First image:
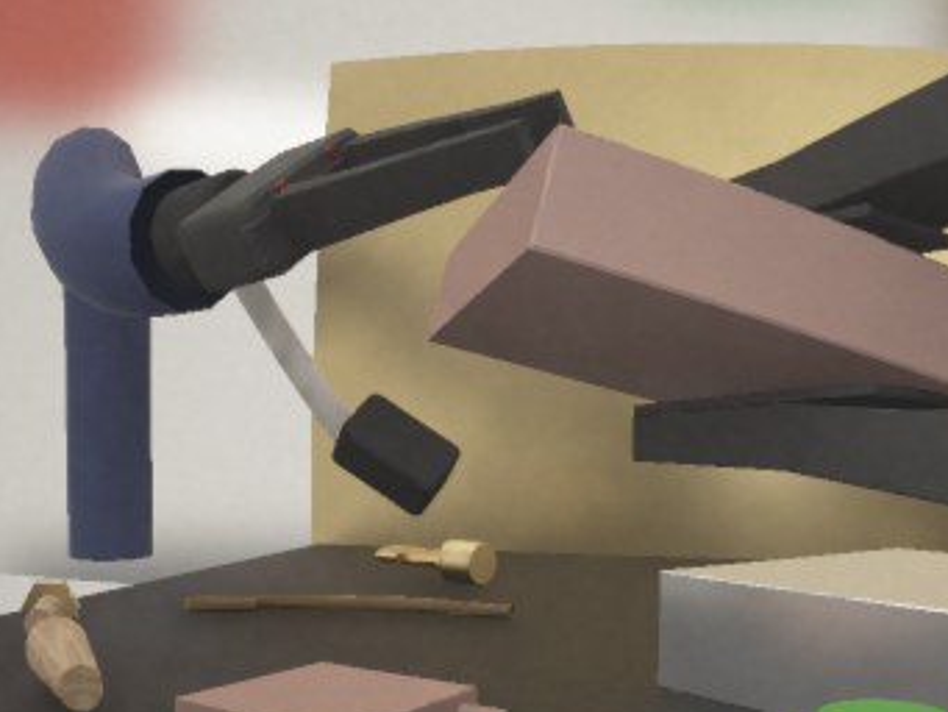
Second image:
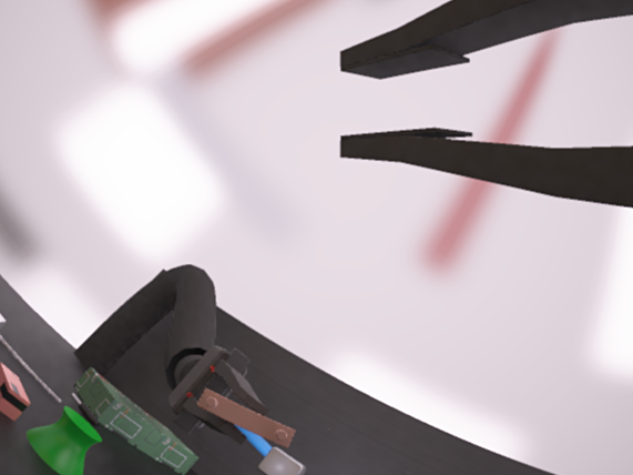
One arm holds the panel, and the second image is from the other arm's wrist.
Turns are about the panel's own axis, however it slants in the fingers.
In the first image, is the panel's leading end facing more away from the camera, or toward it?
Away
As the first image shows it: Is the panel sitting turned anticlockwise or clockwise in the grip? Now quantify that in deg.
Clockwise, 13°
